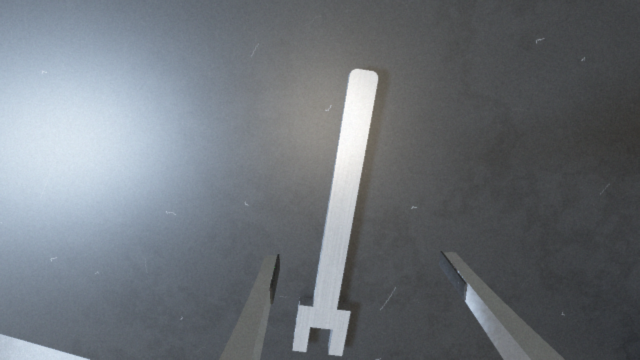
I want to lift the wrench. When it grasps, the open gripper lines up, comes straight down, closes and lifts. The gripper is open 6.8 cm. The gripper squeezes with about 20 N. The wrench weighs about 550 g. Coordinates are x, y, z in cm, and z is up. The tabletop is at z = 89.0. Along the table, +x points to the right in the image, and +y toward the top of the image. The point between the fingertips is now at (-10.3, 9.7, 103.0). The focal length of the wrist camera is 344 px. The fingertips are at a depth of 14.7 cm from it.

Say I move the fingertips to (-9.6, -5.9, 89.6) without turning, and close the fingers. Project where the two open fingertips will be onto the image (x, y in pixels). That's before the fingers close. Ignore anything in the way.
(307, 344) and (381, 342)

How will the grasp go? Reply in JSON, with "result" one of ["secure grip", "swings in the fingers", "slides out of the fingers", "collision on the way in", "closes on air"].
{"result": "collision on the way in"}

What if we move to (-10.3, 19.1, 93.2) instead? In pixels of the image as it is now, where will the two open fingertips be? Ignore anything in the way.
(291, 50) and (399, 49)

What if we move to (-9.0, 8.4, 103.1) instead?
(309, 290) and (466, 287)

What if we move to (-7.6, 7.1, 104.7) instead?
(344, 341) and (515, 337)

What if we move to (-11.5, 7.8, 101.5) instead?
(259, 282) and (401, 279)

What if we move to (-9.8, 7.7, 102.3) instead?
(293, 293) and (441, 290)

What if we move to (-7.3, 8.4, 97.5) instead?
(340, 235) and (455, 233)

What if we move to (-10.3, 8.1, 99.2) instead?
(287, 253) and (412, 251)

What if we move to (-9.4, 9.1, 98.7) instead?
(304, 233) and (427, 231)
